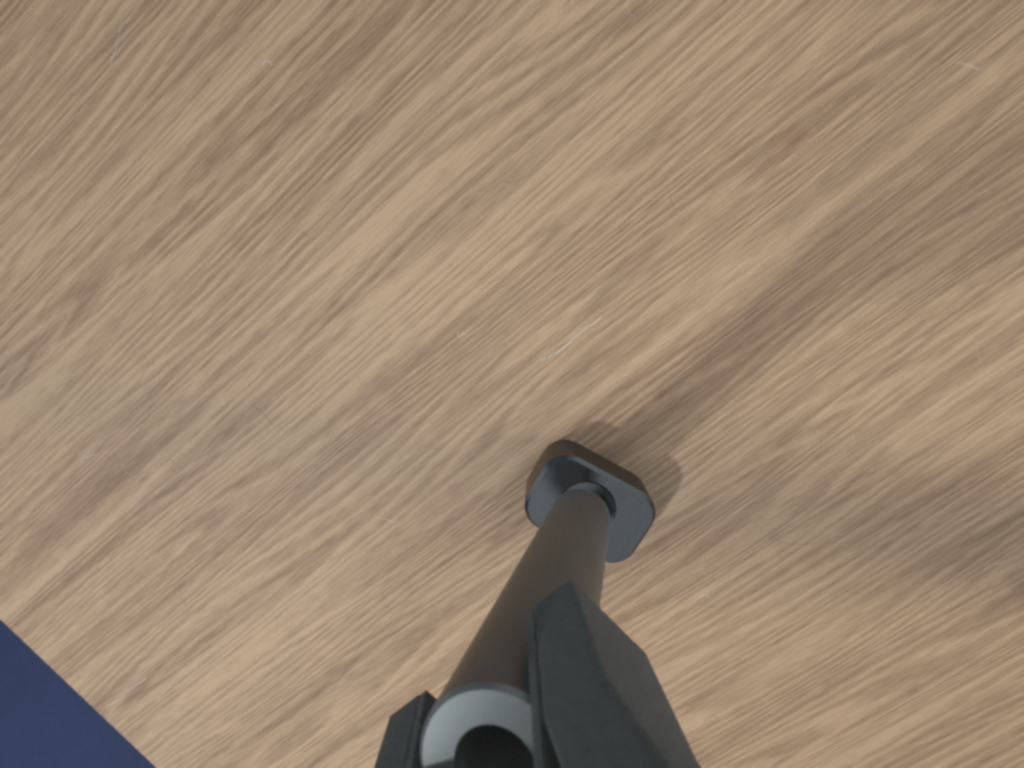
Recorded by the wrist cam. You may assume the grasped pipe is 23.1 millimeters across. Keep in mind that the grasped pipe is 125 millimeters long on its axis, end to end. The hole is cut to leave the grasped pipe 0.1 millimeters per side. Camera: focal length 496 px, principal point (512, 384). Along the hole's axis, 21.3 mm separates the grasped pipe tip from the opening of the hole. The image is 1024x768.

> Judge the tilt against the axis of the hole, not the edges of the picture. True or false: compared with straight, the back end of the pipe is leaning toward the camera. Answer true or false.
true

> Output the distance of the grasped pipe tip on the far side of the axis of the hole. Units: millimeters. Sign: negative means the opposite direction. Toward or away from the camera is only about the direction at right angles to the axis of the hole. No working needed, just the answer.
-6.8
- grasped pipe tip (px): (580, 518)
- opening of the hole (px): (586, 509)
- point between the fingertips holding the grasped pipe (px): (515, 687)
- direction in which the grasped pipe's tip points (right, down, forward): [0.23, -0.01, 0.97]
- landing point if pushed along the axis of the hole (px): (576, 495)
